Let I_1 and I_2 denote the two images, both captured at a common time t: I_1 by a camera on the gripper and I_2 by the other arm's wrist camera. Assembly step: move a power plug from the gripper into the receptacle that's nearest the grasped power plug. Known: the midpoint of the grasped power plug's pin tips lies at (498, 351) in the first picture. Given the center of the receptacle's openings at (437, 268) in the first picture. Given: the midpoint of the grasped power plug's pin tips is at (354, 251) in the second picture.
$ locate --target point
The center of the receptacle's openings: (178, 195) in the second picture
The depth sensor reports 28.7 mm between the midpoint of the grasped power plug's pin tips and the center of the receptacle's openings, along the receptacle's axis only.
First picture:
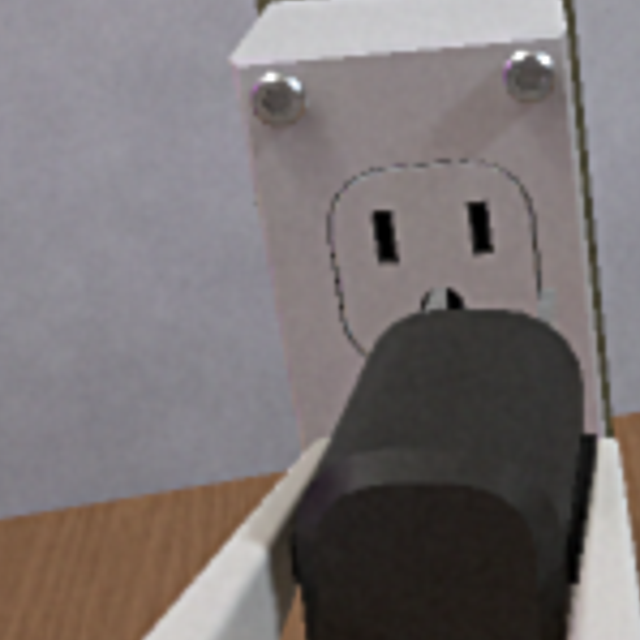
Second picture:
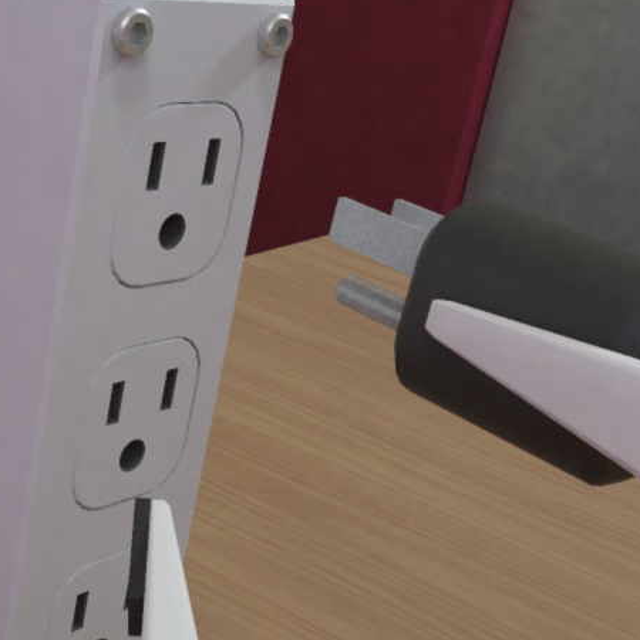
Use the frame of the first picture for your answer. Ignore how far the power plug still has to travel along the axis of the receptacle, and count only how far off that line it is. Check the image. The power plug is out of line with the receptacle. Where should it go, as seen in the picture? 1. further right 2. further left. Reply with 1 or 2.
2
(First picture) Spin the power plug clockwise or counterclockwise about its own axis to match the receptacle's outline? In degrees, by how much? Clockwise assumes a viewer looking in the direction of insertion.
counterclockwise, 4°
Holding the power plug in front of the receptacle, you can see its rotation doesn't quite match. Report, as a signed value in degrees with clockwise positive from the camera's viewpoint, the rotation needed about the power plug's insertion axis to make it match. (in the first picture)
-4 degrees
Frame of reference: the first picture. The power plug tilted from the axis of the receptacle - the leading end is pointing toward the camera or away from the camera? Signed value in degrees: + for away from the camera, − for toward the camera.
-1
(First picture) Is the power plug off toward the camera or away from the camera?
toward the camera
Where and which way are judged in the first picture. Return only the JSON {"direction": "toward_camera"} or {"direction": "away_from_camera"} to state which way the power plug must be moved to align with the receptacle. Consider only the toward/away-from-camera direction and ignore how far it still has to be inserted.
{"direction": "away_from_camera"}
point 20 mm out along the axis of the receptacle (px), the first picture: (431, 327)
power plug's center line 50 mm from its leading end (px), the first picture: (432, 591)
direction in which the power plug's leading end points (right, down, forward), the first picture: [0.00, -0.37, 0.93]
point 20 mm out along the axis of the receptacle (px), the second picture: (276, 236)
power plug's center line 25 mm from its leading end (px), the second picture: (488, 310)
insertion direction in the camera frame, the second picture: [-0.72, -0.36, 0.59]
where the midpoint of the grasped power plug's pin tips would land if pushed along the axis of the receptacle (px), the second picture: (212, 193)
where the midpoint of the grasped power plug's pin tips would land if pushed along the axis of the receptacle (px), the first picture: (498, 263)
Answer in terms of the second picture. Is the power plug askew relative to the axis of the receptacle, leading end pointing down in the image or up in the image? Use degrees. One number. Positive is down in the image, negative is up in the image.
-2
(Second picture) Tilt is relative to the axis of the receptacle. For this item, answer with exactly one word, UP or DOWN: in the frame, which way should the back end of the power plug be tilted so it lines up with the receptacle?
UP
